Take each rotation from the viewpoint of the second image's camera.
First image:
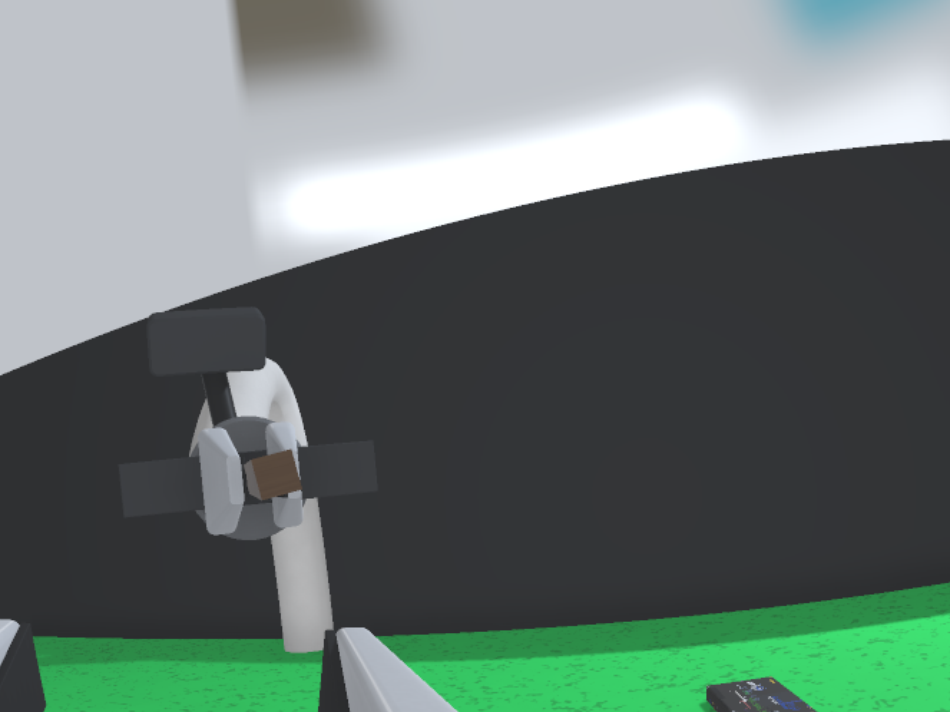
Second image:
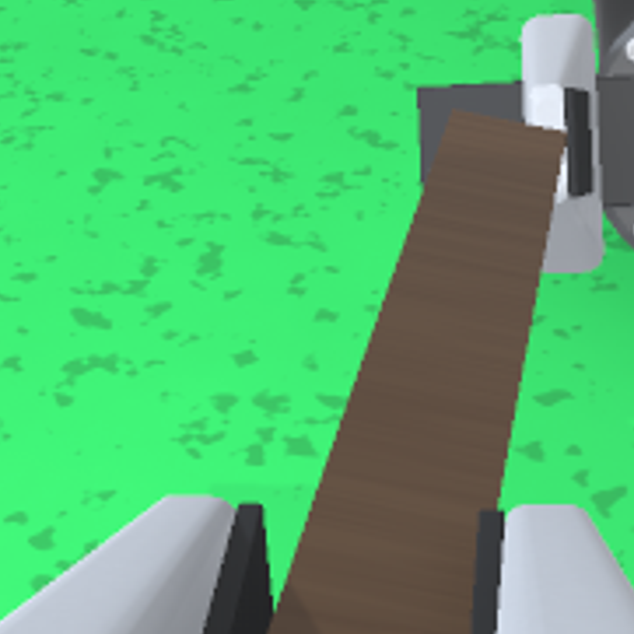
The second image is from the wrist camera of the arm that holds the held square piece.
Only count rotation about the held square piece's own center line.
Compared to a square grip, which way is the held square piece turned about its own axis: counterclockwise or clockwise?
clockwise
